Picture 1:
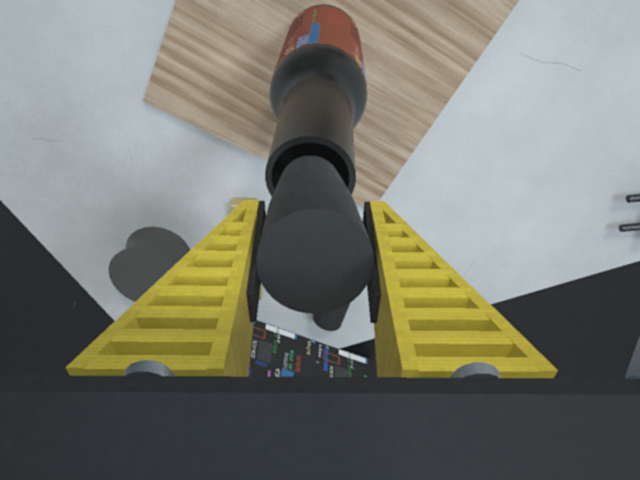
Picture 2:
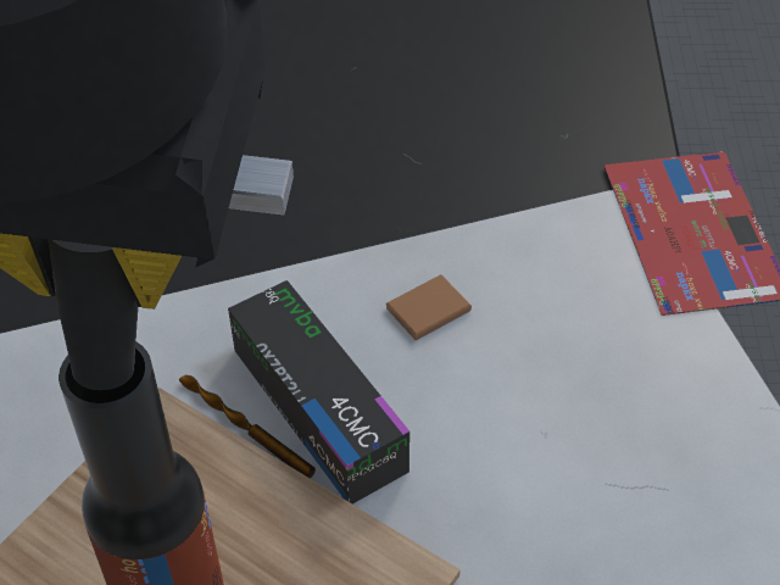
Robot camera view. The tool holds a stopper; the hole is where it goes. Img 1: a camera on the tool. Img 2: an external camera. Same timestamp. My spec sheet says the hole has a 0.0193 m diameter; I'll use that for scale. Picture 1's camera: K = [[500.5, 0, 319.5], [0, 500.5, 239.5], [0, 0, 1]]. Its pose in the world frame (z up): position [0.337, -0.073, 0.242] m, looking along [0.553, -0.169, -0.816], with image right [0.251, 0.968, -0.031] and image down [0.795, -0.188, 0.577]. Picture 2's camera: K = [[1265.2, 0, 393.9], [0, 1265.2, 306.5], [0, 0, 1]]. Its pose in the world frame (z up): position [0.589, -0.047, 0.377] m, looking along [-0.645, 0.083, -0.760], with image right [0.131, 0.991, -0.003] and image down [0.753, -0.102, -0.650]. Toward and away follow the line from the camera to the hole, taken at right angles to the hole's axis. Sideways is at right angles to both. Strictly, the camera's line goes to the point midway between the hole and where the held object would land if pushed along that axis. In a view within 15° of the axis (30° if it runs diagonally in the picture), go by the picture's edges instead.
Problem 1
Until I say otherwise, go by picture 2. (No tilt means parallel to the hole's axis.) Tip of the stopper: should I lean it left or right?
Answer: Right.
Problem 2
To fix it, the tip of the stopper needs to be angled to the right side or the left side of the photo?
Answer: It needs to be angled to the right side.
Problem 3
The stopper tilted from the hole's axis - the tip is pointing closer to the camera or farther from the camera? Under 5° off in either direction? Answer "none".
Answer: closer
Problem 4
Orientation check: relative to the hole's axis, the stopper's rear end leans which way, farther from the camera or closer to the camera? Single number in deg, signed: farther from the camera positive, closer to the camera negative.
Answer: 8
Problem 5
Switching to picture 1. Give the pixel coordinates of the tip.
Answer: (310, 185)
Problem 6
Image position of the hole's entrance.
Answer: (310, 178)
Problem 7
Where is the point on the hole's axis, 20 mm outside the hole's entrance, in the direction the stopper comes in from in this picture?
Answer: (306, 223)
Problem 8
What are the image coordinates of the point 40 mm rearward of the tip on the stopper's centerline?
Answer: (314, 256)
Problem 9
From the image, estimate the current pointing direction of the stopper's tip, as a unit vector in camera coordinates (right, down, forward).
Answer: [-0.04, -0.41, 0.91]
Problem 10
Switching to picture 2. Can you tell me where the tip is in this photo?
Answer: (103, 369)
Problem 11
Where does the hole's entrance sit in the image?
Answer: (105, 371)
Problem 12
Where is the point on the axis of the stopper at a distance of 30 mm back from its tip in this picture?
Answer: (95, 271)
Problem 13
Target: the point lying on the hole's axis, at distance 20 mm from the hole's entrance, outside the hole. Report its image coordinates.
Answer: (90, 318)
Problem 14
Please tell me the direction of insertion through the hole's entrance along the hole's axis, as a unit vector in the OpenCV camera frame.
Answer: [0.00, 0.65, 0.76]
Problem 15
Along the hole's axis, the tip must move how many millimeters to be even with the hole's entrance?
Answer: 1.6 mm
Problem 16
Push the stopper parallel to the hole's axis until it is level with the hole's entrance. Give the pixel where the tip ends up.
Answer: (104, 373)
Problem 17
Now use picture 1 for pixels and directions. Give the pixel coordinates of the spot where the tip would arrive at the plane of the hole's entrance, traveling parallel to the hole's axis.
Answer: (310, 181)
